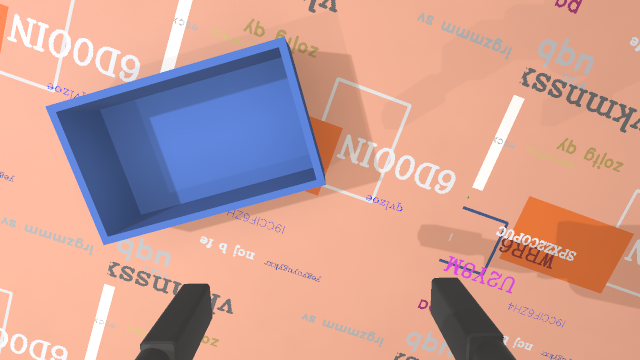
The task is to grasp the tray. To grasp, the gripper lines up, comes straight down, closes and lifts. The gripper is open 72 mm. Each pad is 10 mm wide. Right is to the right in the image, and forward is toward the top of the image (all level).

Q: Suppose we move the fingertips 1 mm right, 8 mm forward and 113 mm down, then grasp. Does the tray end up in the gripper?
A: No

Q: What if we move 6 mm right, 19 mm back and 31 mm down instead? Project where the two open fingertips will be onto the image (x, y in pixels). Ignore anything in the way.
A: (247, 304) and (419, 300)

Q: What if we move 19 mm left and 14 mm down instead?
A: (169, 281) and (367, 276)

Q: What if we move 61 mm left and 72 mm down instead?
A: (131, 228) and (271, 225)

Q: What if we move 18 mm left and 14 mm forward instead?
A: (153, 263) and (377, 257)

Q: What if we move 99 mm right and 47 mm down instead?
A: (458, 246) and (617, 242)

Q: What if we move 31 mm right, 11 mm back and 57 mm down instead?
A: (308, 261) and (457, 257)

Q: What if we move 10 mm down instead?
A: (219, 286) and (422, 281)
